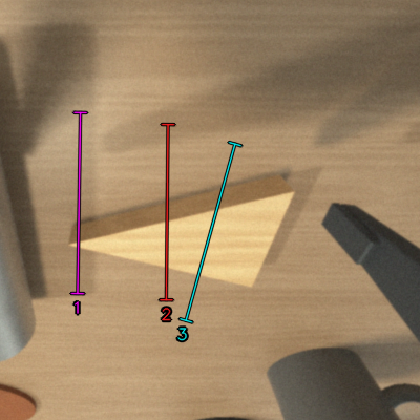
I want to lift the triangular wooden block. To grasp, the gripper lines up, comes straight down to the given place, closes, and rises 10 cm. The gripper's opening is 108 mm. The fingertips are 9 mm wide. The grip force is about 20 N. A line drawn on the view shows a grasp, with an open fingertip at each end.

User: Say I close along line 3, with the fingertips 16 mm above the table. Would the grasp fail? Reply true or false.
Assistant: true
